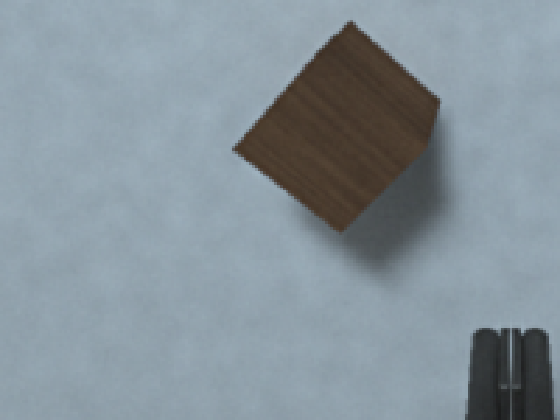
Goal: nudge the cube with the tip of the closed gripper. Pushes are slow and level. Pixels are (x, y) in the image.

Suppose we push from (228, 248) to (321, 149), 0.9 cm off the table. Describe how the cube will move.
It slides along with almost no turn.
